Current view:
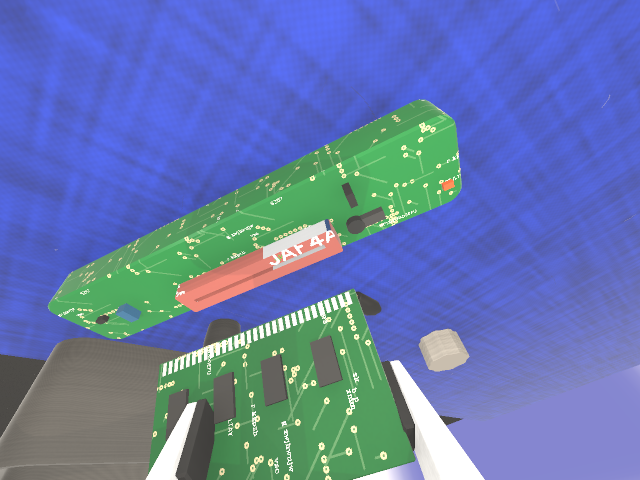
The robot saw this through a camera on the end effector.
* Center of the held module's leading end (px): (253,328)
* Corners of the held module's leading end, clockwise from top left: (162,362), (350,289), (351,291), (166,363)
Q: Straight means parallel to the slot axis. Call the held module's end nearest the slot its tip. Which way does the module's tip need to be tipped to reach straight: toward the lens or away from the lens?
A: Away from the lens, by 8°.
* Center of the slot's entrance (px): (256,275)
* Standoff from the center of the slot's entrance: 0.035 m
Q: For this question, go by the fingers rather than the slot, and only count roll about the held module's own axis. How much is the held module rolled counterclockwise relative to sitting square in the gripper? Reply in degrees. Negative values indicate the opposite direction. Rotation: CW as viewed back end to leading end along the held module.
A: +14
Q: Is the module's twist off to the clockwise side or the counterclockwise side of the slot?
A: clockwise
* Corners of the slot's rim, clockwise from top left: (194,299), (322,245), (324,248), (198,301)
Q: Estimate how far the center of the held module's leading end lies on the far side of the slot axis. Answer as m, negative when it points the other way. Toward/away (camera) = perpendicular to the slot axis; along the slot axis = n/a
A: -0.017
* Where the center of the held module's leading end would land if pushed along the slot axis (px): (257,245)
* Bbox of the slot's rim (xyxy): [194, 245, 324, 301]
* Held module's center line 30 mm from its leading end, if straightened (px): (247,459)
